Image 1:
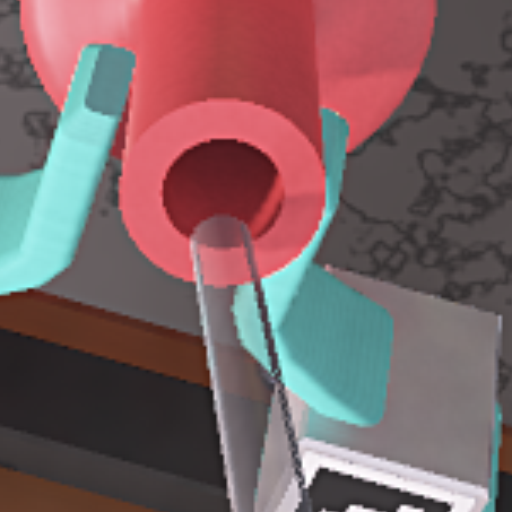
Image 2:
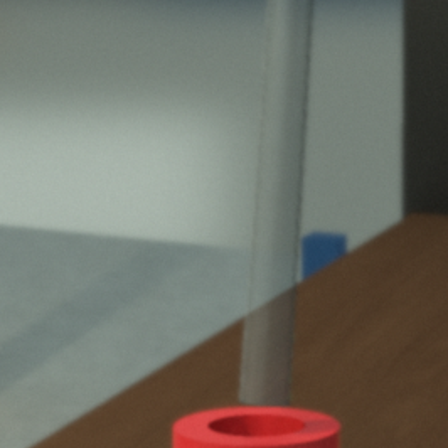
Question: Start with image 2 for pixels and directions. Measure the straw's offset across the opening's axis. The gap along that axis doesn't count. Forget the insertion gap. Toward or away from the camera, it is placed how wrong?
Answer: Too much toward the camera
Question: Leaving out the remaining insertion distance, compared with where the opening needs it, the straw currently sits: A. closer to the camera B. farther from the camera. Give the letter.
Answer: A
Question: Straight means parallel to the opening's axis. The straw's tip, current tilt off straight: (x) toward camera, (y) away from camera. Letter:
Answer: x
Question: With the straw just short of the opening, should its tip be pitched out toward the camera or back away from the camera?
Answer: Back away from the camera
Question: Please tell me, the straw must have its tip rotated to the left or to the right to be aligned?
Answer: To the right.
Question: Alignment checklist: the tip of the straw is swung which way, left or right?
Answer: left
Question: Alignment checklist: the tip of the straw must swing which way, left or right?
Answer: right
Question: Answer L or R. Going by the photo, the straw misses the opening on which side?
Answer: R
